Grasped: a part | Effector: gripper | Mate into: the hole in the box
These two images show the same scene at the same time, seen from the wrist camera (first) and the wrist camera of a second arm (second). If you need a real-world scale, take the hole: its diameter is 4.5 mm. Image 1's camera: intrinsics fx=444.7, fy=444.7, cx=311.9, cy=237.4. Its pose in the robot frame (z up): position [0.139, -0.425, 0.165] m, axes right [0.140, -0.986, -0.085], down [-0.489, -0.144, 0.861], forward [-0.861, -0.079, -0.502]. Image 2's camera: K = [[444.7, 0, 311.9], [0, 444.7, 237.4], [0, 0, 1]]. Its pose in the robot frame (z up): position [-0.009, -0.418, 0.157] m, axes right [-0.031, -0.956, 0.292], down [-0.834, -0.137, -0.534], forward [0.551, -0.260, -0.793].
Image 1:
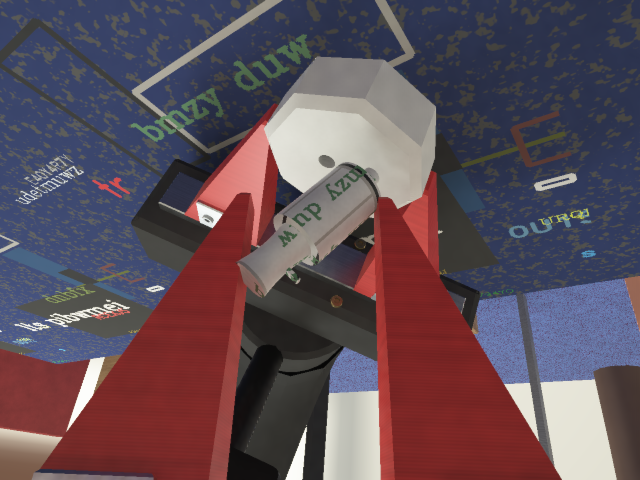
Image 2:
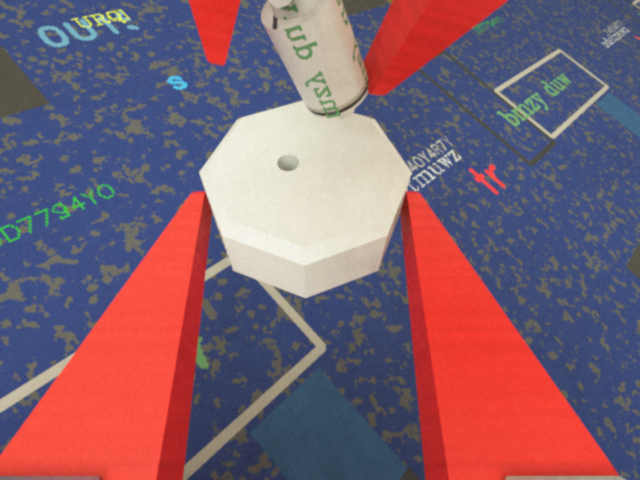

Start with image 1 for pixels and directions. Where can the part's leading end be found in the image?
x=372, y=175
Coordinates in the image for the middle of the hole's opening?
x=326, y=161
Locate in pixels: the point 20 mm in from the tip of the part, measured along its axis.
x=310, y=227
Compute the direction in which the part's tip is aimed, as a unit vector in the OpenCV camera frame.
[0.69, -0.59, 0.42]
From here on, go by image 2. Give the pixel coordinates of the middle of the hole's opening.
x=288, y=162
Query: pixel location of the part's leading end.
x=345, y=110
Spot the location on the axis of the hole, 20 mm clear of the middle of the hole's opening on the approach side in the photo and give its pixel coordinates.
x=282, y=79
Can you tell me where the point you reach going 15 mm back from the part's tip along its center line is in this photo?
x=318, y=49
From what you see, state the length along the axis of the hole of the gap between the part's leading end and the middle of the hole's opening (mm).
5.6 mm
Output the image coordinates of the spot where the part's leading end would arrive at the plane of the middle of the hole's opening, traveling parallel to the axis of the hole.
x=343, y=131
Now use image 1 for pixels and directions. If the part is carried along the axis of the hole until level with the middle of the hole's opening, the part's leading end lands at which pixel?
x=379, y=157
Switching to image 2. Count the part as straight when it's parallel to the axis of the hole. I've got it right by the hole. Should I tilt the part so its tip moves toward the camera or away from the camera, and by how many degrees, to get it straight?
Tip toward the camera, 2°
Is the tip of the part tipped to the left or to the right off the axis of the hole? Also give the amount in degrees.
Right, 22 degrees
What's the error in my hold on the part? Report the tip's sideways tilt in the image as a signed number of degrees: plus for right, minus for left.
22°
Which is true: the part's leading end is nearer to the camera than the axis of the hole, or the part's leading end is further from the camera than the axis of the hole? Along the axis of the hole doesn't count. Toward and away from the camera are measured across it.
Further
